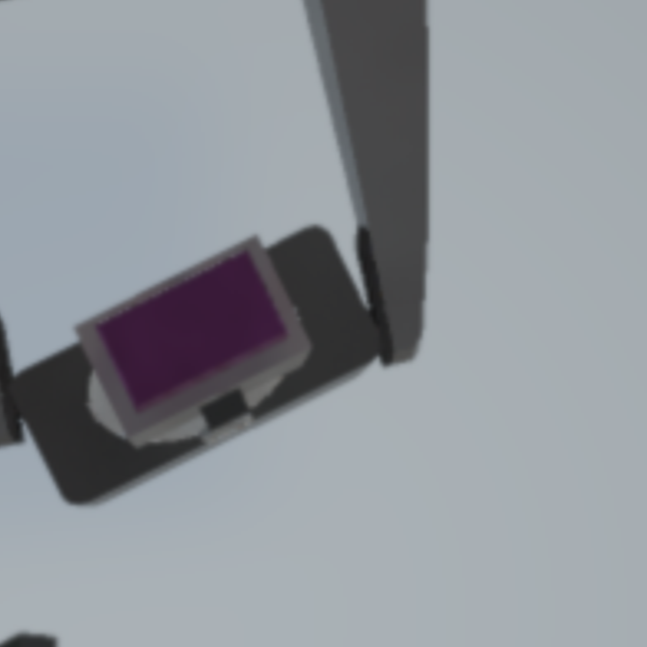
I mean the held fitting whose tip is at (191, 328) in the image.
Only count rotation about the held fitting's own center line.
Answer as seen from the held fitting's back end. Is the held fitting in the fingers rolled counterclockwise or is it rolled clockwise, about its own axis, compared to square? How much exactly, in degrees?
clockwise, 15 deg
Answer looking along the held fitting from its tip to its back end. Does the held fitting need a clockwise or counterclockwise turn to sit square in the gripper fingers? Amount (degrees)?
clockwise, 15 deg
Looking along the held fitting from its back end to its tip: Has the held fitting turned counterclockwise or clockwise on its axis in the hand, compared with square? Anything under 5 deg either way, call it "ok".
clockwise
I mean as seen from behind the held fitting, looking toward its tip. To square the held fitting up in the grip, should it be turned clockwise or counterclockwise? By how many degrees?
counterclockwise, 15 deg
